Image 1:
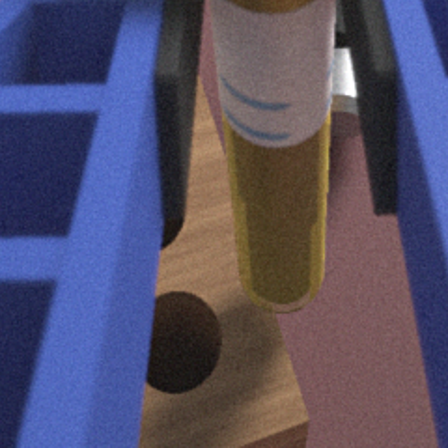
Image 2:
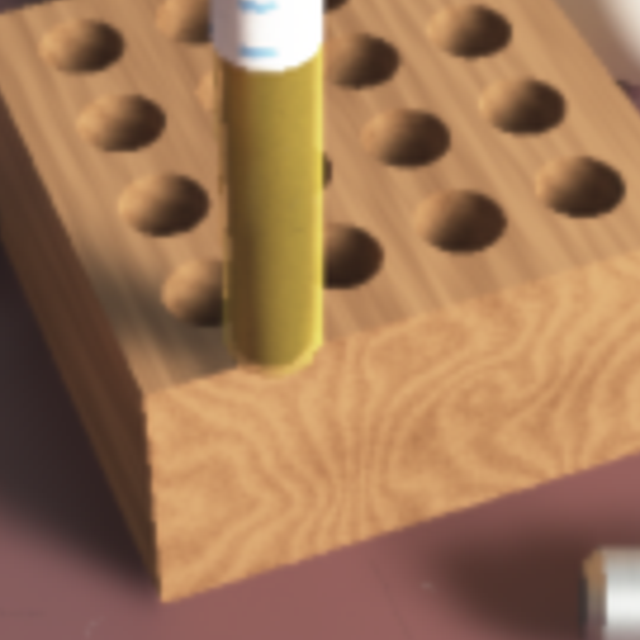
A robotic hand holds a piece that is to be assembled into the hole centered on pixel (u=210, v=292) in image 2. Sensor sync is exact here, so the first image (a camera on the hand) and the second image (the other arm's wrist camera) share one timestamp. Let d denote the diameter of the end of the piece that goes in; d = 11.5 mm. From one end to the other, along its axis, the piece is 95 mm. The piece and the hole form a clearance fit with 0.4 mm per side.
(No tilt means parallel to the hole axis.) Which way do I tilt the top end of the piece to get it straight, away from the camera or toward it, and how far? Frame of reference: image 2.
Toward the camera, 2 degrees
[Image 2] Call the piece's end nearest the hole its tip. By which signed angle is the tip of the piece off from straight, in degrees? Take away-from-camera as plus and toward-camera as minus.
-2°
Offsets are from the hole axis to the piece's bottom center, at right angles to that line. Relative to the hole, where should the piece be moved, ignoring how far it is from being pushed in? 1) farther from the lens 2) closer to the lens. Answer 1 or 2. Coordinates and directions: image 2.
1
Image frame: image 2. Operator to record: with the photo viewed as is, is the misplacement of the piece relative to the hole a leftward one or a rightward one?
Rightward
